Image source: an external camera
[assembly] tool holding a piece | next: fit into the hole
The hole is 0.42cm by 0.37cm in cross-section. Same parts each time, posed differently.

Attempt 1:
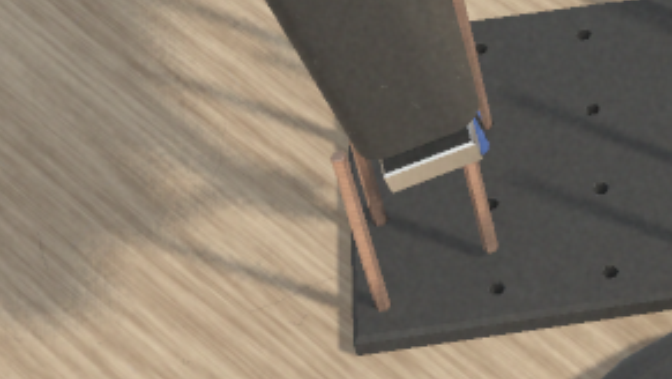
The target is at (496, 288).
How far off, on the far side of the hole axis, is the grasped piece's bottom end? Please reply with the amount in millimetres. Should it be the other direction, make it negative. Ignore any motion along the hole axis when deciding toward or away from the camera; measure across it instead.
+10.1
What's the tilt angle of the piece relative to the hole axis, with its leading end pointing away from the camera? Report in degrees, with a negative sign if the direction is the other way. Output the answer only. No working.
0.0

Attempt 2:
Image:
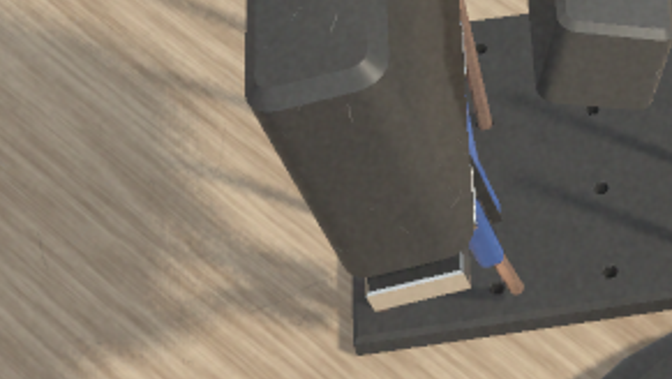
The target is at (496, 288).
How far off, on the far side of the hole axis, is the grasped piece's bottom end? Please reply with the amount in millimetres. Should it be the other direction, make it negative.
-6.0
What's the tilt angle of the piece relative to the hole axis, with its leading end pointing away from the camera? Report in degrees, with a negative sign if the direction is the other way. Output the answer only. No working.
+17.1

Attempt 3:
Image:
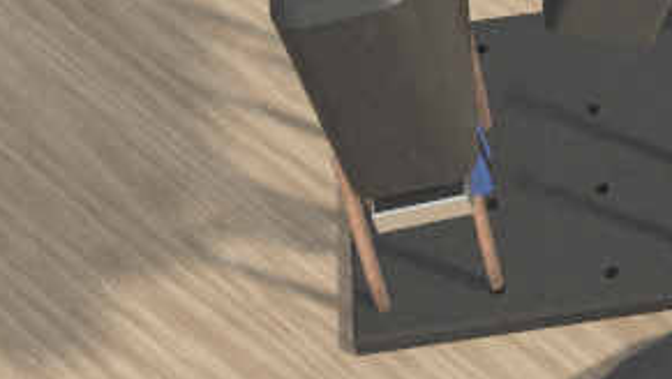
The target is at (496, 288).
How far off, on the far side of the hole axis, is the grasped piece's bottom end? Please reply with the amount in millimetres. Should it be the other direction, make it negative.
0.0
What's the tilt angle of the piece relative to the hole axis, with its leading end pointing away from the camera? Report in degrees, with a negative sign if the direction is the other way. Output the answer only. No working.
0.0

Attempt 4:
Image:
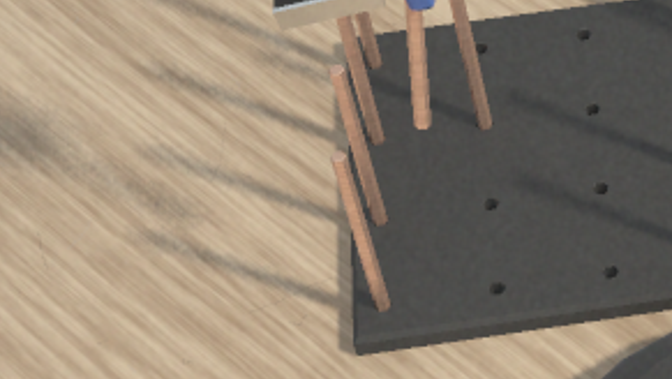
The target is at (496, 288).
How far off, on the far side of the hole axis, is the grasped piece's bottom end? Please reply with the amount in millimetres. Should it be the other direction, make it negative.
-1.8
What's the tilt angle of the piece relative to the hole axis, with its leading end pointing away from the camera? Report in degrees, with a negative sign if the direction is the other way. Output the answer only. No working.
-1.7

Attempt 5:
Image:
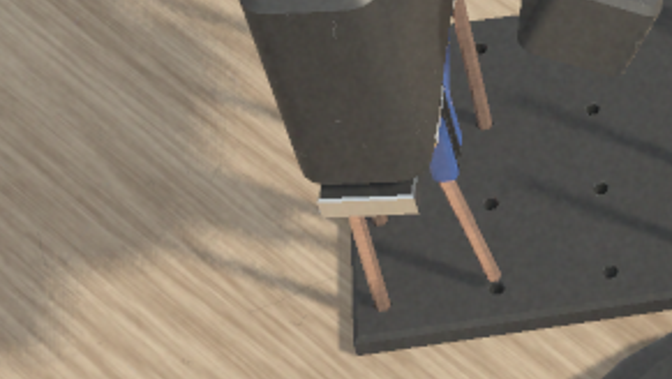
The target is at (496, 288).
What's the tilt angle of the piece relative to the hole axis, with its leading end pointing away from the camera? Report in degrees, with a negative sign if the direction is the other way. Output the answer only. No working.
-6.4

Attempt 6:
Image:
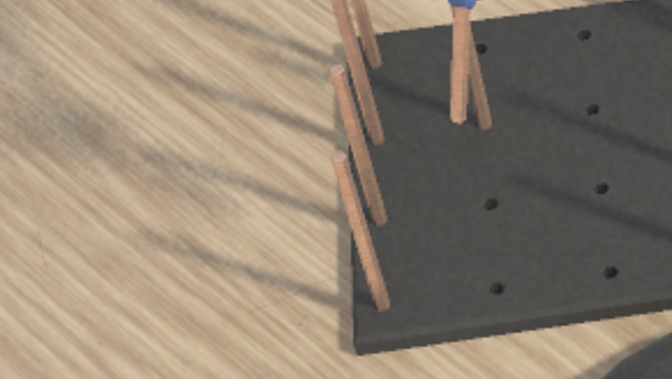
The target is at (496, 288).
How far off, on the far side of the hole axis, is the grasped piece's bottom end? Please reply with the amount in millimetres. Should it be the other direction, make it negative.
-1.2
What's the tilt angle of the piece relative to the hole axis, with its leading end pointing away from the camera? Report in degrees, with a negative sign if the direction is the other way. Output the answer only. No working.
0.0

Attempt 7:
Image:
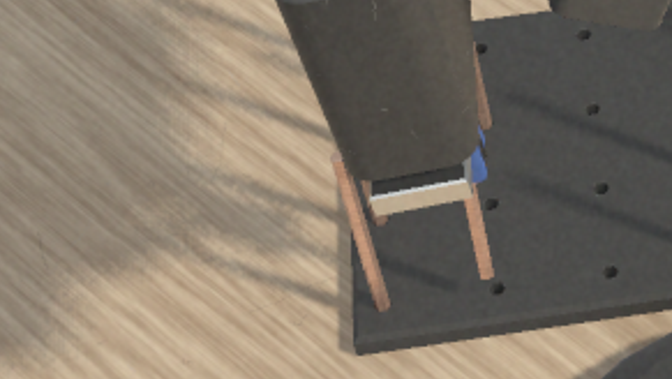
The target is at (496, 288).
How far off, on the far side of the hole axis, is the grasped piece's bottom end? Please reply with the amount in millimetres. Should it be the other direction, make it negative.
-3.7

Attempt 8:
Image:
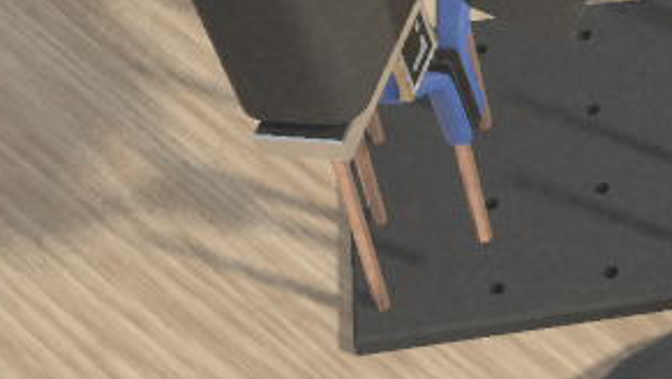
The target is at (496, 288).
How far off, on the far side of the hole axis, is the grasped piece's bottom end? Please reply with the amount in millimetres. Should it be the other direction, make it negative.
+0.1
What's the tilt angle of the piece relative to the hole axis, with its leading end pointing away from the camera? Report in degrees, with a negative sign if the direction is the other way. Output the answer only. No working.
-0.2
